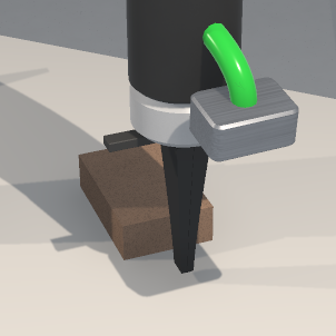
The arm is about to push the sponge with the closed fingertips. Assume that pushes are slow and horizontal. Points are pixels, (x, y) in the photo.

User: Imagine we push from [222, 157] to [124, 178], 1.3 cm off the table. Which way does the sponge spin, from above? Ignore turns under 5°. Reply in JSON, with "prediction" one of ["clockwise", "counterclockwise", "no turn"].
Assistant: {"prediction": "counterclockwise"}
